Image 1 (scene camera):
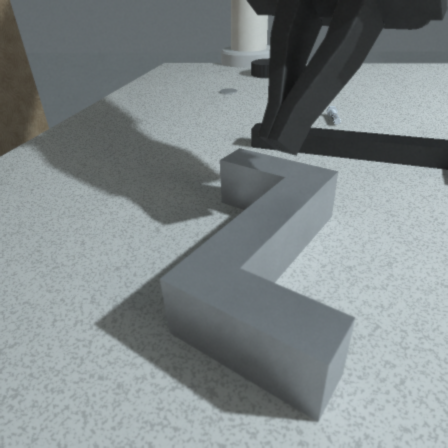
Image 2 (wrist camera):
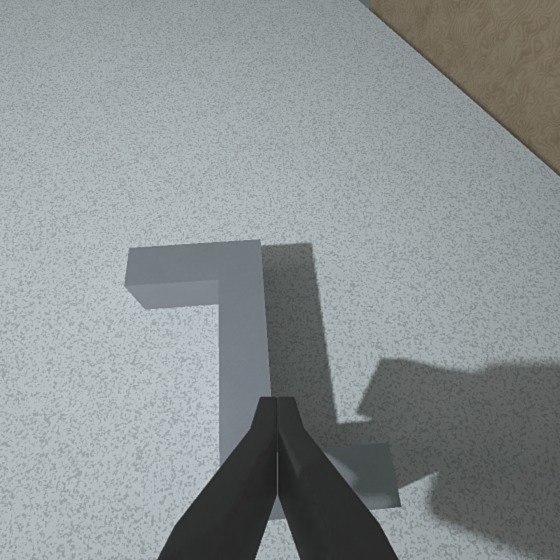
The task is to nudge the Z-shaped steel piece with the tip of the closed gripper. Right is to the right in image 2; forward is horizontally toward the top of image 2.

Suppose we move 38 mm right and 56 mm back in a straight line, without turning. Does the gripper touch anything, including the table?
No
